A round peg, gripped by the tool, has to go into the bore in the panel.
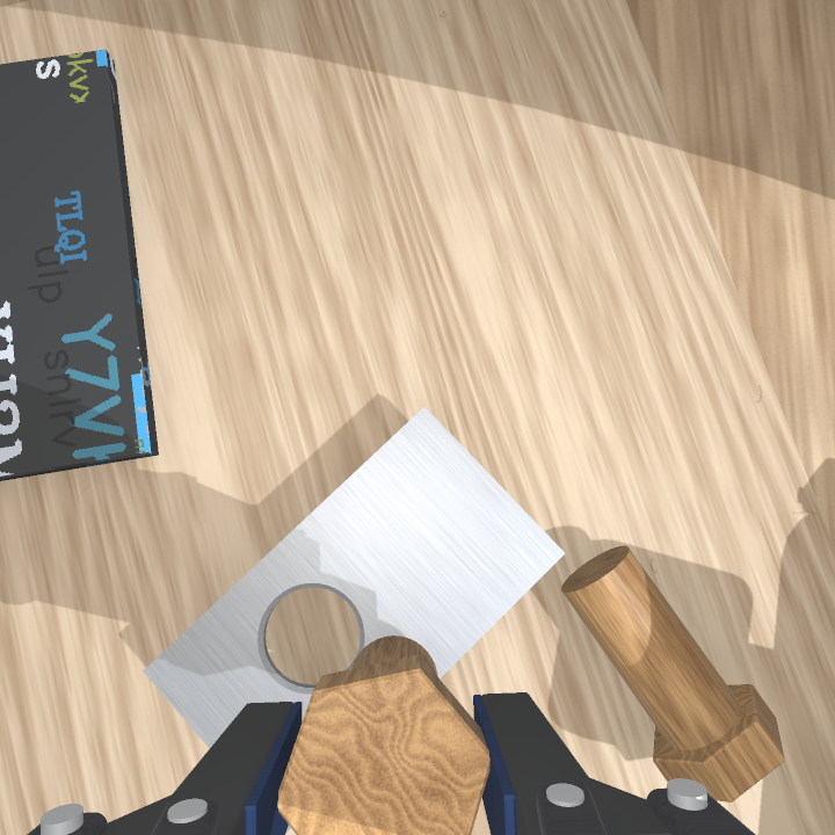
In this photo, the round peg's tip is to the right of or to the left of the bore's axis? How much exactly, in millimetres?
right, 22.3 mm

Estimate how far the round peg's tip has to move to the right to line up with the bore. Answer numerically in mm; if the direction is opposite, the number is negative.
-22.3

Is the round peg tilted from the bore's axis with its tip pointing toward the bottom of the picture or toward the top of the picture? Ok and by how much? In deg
down, 2.5°

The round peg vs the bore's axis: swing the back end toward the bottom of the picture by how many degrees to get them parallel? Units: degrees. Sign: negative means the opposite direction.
2.5

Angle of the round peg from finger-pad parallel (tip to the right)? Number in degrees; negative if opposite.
0.3

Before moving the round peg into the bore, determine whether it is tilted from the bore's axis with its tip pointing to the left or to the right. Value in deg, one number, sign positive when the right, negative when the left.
0.3

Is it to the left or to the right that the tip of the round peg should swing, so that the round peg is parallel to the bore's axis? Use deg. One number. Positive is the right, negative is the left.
-0.3

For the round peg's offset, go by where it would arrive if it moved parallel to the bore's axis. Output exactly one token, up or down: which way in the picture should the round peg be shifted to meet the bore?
up

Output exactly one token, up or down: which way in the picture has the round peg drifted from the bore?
down
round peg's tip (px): x=393, y=682
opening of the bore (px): x=311, y=637
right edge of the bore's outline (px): x=359, y=637
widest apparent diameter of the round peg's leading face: 94 px
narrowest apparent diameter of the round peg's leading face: 88 px
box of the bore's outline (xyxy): [262, 588, 359, 688]
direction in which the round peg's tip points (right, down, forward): [-0.01, 0.18, 0.98]
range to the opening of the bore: 17.7 cm

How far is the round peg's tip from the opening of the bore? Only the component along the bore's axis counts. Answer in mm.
Can't tell exactly from nearly end-on: about 1 to 20 mm. A side view would settle it.
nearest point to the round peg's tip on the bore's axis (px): x=305, y=645
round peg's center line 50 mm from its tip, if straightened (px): x=388, y=769
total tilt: 2.5°
